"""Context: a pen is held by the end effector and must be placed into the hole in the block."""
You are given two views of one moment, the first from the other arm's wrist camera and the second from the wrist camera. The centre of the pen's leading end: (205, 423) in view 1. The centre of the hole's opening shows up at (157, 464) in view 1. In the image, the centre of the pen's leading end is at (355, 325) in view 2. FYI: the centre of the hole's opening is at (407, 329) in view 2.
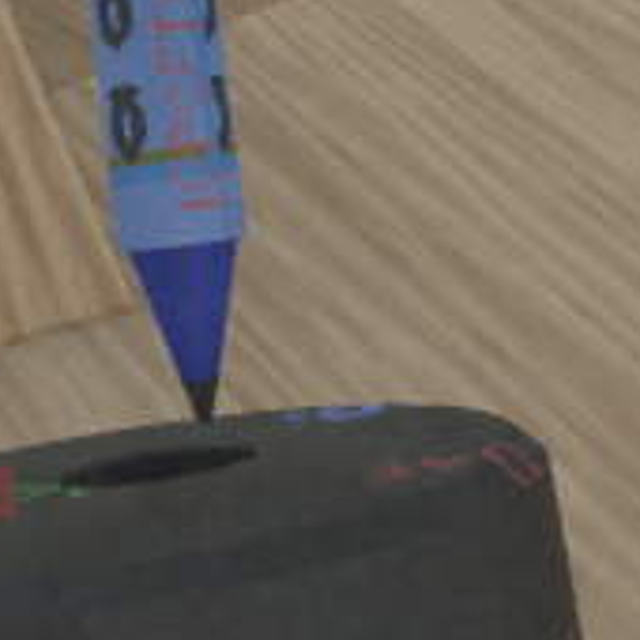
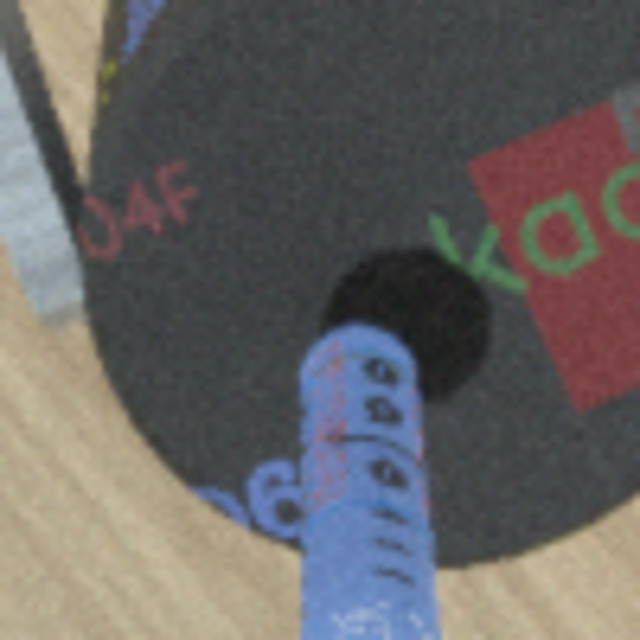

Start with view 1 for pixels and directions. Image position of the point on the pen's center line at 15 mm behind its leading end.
(173, 169)
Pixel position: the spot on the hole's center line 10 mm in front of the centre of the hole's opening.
(130, 298)
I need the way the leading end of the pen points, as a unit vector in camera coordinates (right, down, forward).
[0.12, 0.99, -0.09]
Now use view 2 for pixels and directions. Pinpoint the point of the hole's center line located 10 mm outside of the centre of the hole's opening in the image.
(417, 379)
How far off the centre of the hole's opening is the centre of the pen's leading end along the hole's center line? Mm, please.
2.2 mm
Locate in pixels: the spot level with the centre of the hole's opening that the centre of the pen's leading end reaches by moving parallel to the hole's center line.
(354, 314)
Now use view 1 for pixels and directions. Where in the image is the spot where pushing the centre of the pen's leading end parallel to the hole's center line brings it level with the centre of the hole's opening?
(211, 461)
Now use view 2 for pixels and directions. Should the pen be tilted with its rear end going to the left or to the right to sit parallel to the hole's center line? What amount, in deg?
2 degrees right
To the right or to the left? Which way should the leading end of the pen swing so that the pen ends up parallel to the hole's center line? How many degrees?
2 degrees left
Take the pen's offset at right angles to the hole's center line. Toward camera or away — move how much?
1.8 mm away from the camera.
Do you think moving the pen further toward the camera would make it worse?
Yes
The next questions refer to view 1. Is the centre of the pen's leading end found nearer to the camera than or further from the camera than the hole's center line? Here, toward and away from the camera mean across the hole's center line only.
nearer
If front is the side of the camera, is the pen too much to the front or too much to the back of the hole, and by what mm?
Too much to the front, 2.4 mm.
